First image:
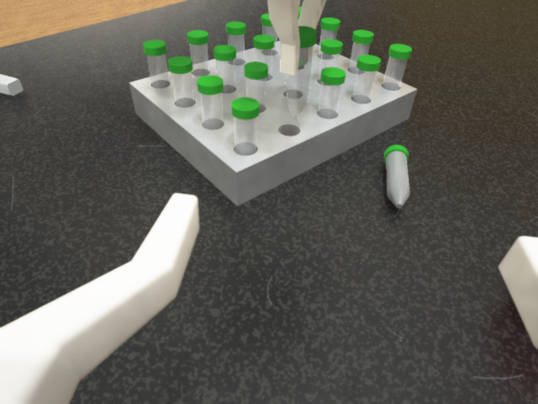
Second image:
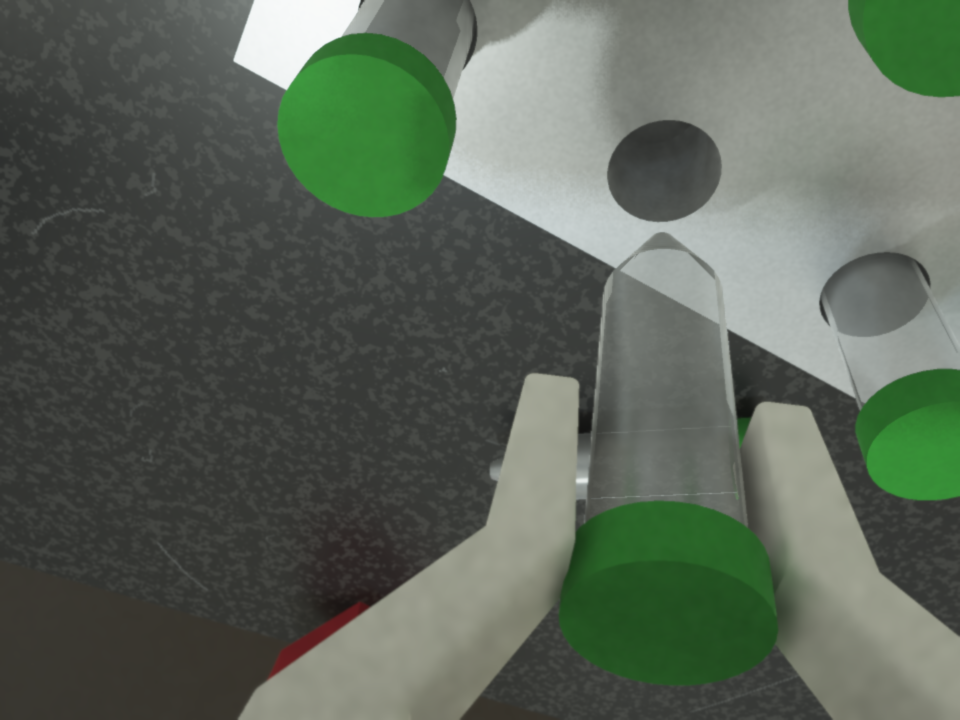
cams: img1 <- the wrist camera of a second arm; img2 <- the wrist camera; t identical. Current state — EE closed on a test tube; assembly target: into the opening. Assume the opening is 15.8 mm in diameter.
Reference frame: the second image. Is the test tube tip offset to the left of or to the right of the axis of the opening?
Left
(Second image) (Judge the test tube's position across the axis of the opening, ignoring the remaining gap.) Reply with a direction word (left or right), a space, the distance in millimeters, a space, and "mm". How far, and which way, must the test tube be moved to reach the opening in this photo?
right 1.4 mm
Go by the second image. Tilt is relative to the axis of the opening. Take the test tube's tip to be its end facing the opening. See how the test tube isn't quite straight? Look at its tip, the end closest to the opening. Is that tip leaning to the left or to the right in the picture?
Right
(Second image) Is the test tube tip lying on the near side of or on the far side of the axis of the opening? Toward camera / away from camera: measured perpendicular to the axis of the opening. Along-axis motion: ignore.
Far side
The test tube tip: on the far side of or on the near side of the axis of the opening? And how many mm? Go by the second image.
4.4 mm to the far side
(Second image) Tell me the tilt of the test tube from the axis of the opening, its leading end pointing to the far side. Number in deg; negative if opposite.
1.1
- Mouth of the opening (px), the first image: (289, 130)
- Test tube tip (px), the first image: (296, 117)
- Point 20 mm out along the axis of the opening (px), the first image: (291, 104)
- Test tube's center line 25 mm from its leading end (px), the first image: (298, 84)
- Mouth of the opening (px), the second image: (663, 173)
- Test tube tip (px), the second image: (661, 243)
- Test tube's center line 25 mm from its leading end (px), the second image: (662, 361)
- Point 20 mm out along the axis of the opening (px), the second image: (674, 250)
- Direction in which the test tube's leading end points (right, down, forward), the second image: [0.16, -0.63, 0.76]
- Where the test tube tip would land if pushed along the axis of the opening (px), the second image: (657, 202)
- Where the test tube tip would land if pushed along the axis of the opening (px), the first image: (295, 131)
